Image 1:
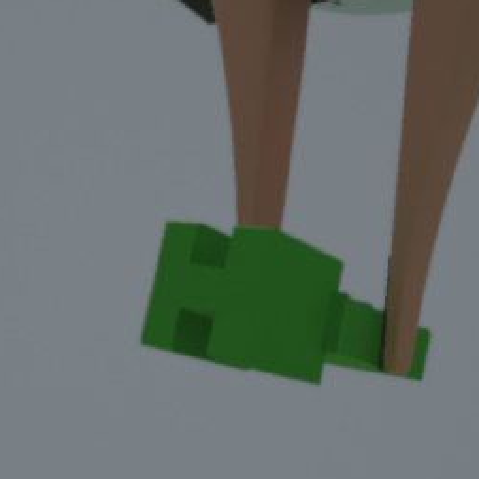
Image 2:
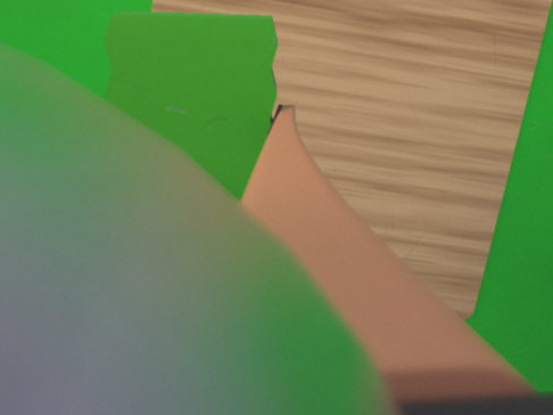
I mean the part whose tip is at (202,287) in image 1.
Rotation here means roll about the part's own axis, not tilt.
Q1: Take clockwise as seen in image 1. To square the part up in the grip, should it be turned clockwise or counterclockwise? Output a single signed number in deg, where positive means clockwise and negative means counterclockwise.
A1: -6

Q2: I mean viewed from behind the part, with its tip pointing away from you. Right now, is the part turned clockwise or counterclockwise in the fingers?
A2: counterclockwise
